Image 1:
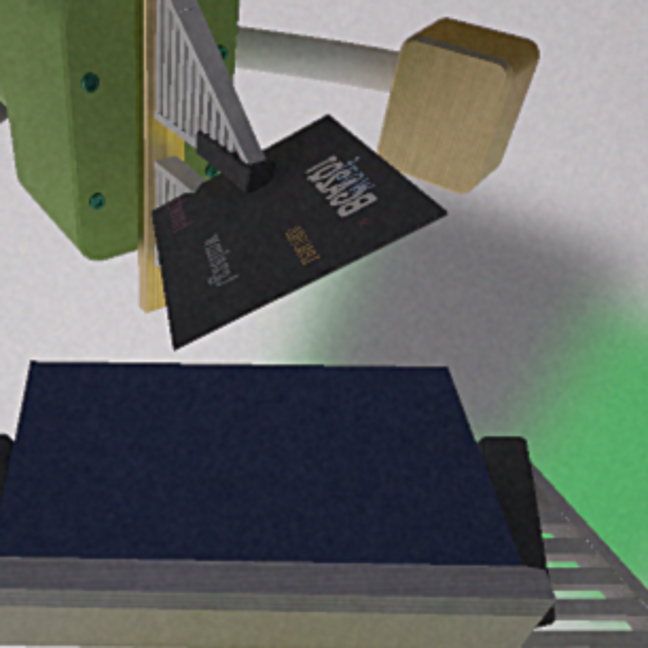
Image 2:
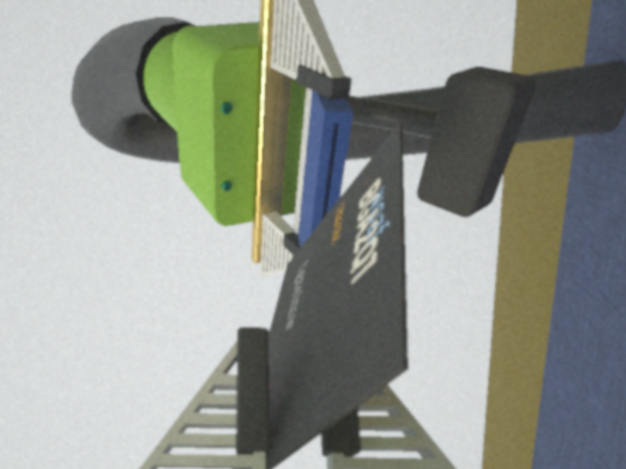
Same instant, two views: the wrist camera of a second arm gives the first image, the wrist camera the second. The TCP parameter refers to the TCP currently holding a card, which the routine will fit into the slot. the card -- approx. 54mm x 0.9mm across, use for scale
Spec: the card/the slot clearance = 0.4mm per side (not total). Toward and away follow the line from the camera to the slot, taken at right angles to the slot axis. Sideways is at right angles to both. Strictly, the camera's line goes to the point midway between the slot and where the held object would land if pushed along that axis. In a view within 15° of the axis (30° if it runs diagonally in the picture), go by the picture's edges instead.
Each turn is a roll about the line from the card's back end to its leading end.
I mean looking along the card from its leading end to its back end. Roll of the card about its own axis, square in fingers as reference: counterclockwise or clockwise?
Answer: Counterclockwise
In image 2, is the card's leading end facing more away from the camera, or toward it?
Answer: Away
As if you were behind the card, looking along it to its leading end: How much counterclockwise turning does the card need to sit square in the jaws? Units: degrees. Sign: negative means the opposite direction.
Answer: +27
